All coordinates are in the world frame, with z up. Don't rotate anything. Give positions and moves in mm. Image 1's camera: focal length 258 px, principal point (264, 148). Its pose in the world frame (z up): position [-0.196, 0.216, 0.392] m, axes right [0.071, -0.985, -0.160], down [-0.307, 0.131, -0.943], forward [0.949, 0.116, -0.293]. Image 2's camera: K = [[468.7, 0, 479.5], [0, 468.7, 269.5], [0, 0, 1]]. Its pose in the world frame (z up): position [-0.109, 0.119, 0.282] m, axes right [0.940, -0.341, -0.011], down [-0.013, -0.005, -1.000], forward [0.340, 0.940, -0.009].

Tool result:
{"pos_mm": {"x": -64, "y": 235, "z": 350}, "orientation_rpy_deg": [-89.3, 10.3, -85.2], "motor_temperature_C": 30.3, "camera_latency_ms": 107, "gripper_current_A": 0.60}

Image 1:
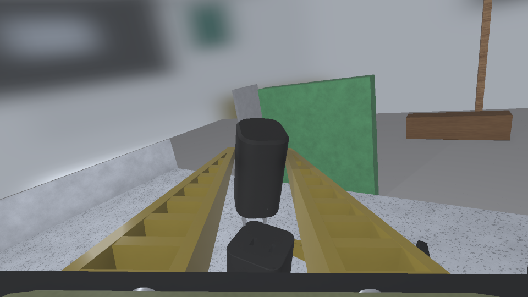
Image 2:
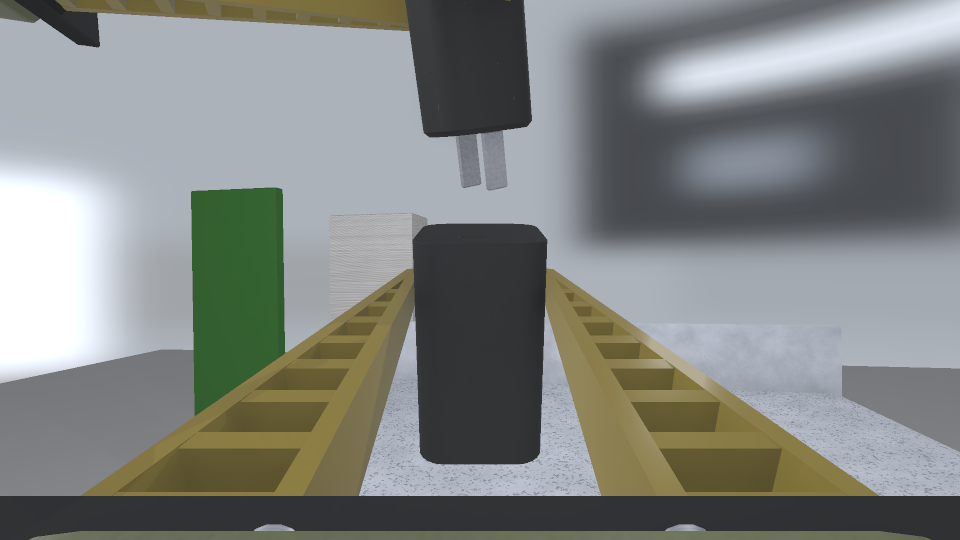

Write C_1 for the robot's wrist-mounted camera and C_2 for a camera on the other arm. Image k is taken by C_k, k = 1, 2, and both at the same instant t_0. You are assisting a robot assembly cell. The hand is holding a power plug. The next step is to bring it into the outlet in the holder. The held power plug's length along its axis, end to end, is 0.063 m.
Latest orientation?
[-89.3, 10.3, -85.2]

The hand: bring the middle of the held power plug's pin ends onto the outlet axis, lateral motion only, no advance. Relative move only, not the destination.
{"x": -6, "y": -6, "z": -2}
